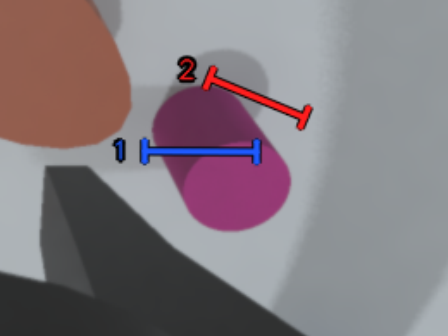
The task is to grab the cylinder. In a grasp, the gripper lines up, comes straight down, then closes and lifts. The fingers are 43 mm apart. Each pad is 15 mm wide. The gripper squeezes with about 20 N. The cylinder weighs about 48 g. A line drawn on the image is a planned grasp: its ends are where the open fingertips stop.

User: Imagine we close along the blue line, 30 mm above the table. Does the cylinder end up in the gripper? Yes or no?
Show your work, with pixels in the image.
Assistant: Open fingertips: (144, 151) and (256, 151)
Way in: a finger hits the cylinder at (285, 162).
Answer: No
